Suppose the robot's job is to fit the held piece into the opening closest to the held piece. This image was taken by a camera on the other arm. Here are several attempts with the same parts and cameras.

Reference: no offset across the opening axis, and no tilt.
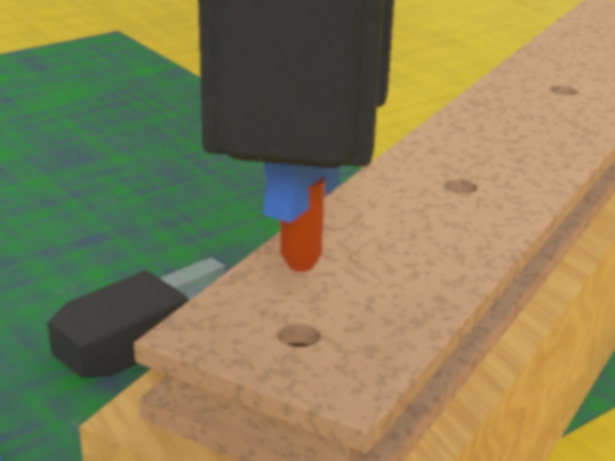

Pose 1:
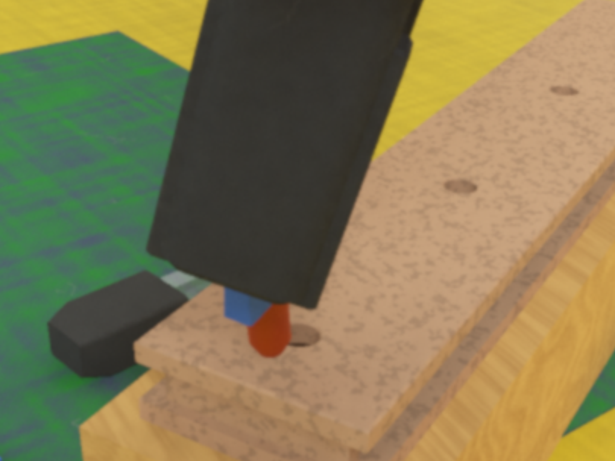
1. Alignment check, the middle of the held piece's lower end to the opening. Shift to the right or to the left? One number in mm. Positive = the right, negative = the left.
3.9
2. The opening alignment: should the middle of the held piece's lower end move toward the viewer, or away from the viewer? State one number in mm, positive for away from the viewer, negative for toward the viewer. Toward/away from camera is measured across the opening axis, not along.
7.9
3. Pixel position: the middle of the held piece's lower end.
(270, 348)
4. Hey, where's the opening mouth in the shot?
(299, 333)

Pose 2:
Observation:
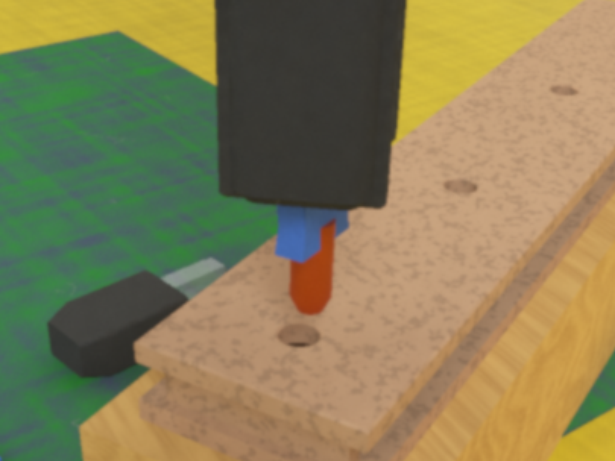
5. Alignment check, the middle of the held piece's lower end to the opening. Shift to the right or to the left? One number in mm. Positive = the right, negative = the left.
-1.4
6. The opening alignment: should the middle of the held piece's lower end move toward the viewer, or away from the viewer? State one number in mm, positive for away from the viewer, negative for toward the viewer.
3.6
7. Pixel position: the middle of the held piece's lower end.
(310, 308)
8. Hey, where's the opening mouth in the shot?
(299, 333)

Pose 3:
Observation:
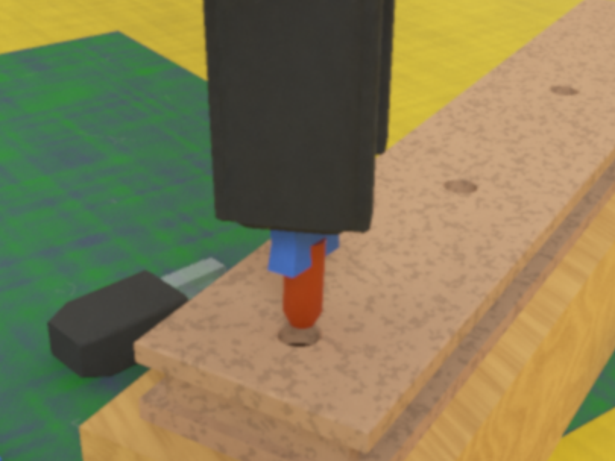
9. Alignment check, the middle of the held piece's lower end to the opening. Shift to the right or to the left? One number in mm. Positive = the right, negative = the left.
-0.3
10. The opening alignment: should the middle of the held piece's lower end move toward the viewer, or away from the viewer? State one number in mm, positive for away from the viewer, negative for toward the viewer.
-2.1
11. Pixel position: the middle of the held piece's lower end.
(301, 323)
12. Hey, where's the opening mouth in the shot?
(299, 333)

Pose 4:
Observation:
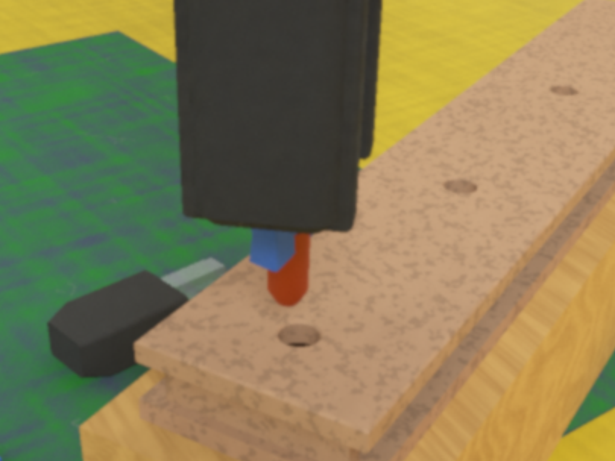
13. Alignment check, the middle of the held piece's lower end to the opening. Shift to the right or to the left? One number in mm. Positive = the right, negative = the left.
1.7
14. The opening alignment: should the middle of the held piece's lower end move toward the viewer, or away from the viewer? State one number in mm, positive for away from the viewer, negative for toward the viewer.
-0.3
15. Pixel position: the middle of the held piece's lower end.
(287, 298)
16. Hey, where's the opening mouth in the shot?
(299, 333)

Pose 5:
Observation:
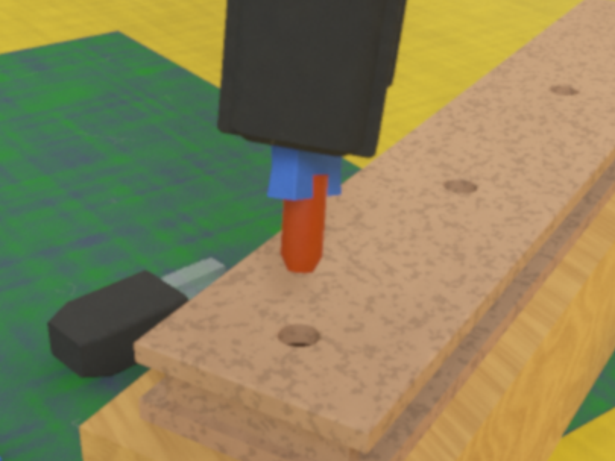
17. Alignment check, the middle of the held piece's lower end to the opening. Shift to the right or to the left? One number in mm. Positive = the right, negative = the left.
0.1
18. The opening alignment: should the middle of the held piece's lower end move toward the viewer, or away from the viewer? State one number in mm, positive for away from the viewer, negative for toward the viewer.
1.4
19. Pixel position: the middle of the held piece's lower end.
(300, 270)
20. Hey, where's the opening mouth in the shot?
(299, 333)

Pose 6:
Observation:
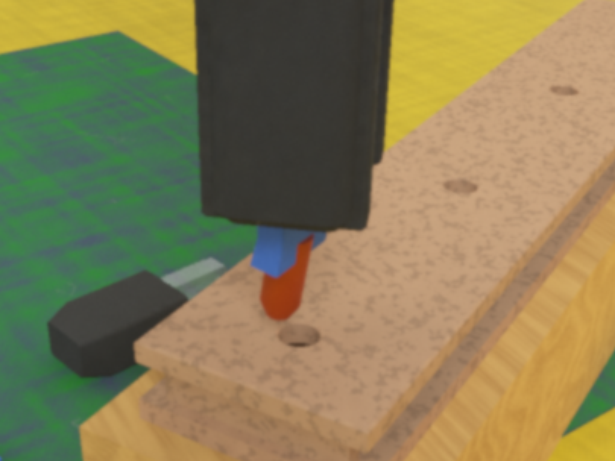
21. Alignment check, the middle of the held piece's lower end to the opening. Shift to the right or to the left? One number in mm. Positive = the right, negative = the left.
3.0
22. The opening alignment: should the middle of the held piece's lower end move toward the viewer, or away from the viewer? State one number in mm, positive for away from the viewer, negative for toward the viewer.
1.0
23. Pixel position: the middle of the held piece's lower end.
(278, 313)
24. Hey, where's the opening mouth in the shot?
(299, 333)

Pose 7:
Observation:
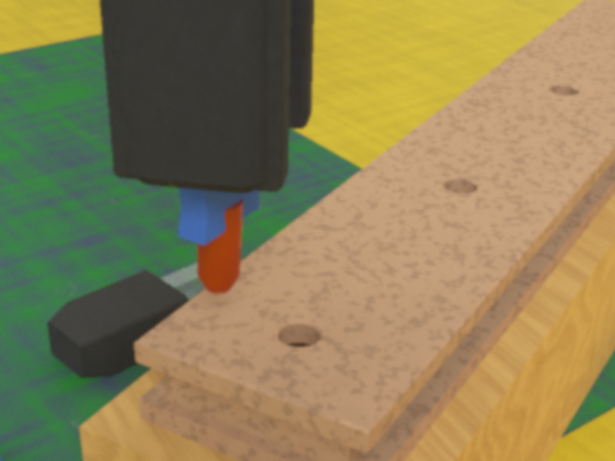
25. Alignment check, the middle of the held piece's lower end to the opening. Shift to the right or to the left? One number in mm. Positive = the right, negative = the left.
11.2
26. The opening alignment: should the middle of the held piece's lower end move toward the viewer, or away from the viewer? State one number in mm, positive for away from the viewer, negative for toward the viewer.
1.8
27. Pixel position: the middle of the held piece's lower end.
(218, 286)
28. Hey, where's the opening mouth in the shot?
(299, 333)
